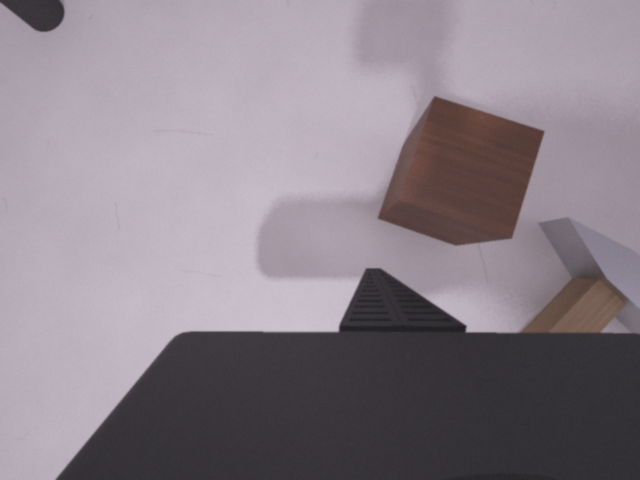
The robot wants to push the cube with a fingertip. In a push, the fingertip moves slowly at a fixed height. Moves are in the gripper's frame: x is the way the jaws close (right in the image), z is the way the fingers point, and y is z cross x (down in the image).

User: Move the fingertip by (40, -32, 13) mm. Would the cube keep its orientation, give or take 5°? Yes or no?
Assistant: No

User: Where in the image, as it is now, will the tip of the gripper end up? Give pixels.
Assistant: (441, 221)
